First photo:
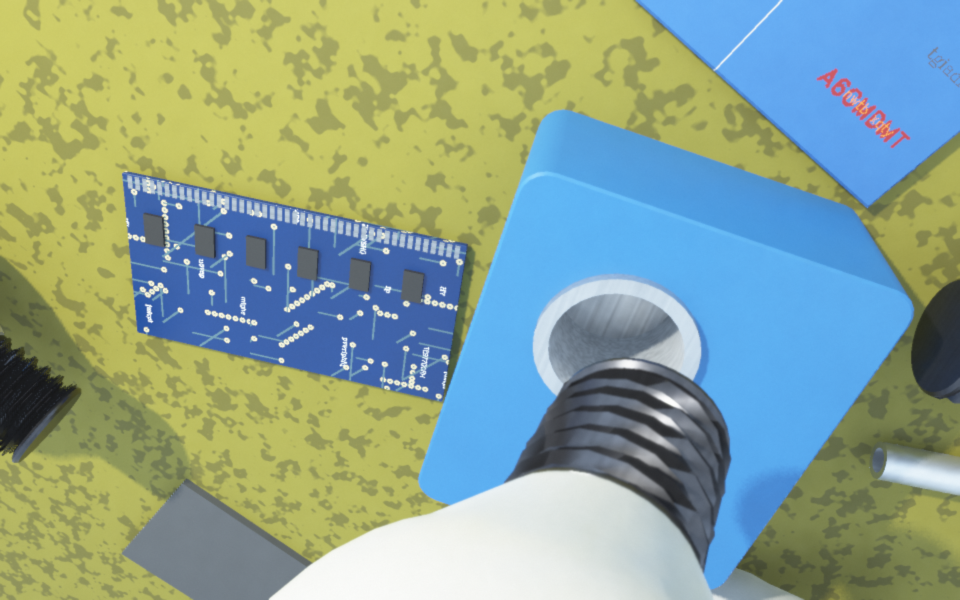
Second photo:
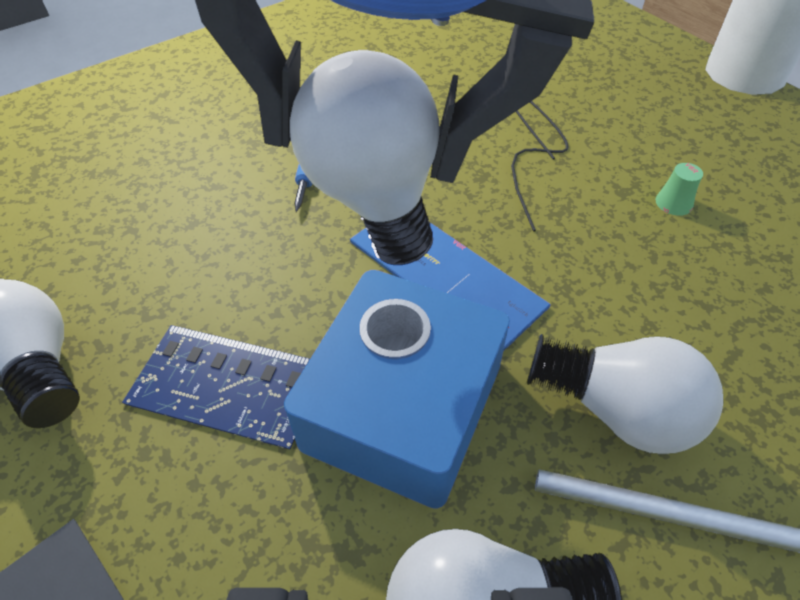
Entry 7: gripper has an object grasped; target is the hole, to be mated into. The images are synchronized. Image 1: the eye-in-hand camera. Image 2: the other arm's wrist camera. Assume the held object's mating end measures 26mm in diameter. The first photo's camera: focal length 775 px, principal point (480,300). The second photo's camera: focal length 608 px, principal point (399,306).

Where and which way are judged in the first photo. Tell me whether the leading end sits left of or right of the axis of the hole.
right

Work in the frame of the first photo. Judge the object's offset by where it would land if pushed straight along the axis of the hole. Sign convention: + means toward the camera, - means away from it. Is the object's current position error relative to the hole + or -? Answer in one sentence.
The error is +.

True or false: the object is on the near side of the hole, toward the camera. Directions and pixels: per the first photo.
True

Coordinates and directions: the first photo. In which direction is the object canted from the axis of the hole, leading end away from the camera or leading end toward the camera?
away

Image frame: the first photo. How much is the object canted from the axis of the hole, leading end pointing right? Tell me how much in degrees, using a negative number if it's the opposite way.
13.8

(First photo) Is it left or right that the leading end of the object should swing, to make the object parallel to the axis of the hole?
left
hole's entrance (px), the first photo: (615,352)
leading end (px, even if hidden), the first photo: (640,430)
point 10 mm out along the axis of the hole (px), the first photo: (614,381)
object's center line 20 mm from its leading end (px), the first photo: (601,526)
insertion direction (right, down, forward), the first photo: [0.17, -0.49, 0.85]
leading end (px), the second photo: (404,244)
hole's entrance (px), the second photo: (395,326)
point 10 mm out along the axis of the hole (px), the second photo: (394,313)
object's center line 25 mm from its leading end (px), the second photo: (389,200)
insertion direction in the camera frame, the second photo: [0.01, 0.61, 0.79]
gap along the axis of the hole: 40.7 mm
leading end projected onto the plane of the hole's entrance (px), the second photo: (405,303)
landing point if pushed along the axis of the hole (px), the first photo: (637,292)

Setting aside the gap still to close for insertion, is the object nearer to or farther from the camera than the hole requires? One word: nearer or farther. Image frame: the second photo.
farther
